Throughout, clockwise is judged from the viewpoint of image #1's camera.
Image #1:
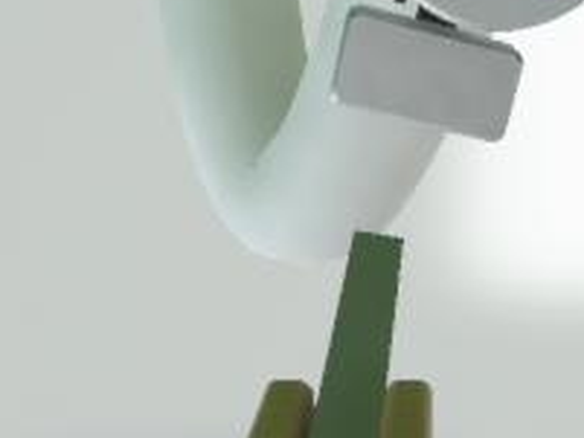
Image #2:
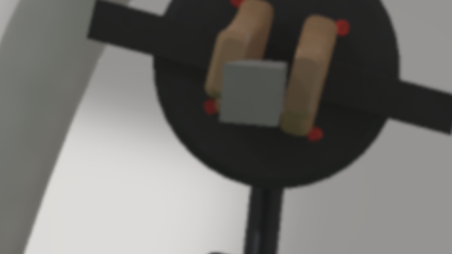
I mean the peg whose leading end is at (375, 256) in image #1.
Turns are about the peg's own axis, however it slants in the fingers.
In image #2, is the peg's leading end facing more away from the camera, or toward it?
toward
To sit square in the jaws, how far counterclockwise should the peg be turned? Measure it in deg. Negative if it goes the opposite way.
9.9
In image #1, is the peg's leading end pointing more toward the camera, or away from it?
away
